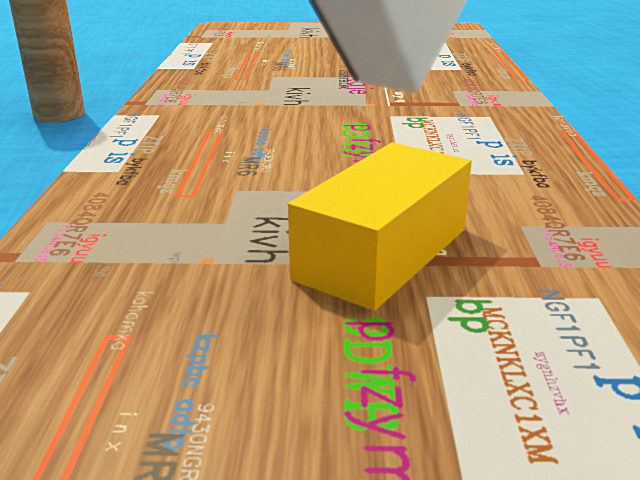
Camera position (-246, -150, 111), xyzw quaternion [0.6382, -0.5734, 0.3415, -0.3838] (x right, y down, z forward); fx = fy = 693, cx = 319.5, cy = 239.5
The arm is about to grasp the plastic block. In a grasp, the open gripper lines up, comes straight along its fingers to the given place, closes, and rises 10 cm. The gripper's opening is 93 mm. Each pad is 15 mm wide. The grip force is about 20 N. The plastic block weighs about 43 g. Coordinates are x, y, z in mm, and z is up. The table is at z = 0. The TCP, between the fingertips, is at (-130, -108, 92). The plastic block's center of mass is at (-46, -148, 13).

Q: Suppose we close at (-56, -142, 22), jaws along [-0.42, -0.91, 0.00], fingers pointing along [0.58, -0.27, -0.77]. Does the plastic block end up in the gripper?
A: Yes.
